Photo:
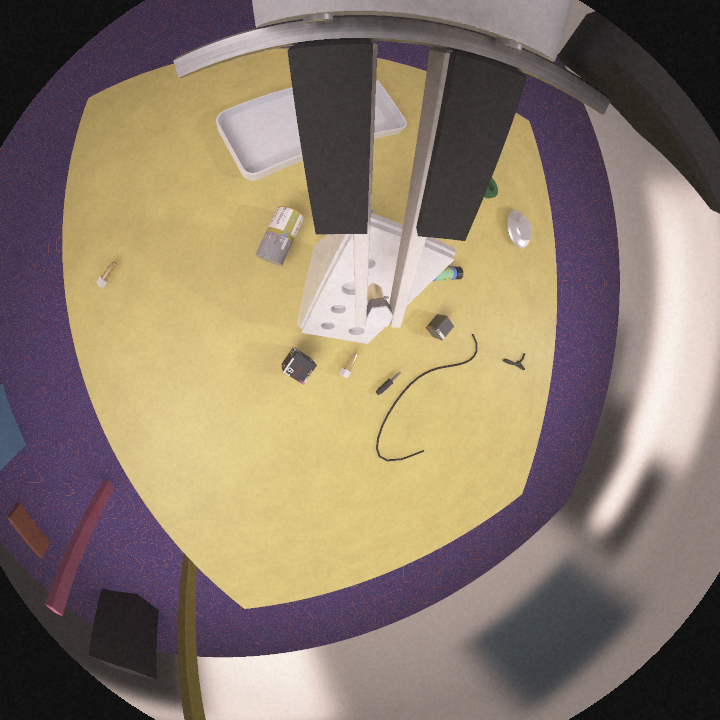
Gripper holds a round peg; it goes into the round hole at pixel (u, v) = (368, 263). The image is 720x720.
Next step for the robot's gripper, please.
Swing the round peg's rear end 4 deg to the left and 23 deg away from the viewer, pivoting on its leading end. Move the round peg 1.5 mm to the left and 15.0 mm away from the viewer. Then slide it straight in.
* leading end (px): (372, 287)
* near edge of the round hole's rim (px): (368, 258)
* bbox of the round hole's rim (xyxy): [361, 258, 375, 268]
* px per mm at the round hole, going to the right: 1.4
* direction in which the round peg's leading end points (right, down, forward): [-0.07, -0.67, 0.73]
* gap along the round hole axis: 34.9 mm
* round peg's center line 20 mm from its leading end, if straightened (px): (375, 314)
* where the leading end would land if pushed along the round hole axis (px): (369, 248)
